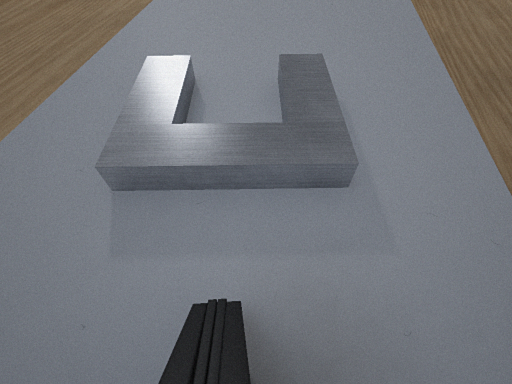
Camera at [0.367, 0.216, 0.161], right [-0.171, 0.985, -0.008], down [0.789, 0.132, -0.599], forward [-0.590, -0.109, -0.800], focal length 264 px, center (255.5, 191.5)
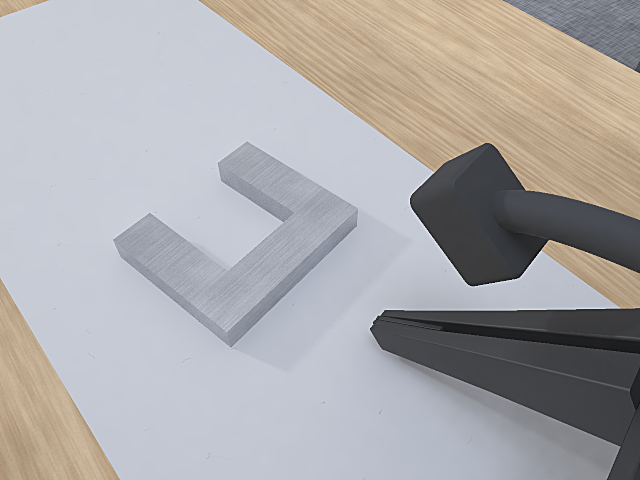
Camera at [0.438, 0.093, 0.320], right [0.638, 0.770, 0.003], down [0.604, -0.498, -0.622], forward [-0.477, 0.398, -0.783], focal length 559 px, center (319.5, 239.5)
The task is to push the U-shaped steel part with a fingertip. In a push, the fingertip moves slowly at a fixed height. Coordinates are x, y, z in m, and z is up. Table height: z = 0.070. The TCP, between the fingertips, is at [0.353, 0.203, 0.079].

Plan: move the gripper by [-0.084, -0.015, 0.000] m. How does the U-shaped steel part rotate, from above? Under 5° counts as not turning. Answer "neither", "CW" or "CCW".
neither

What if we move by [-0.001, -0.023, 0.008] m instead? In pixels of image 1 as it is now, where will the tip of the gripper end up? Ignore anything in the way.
[134, 292]
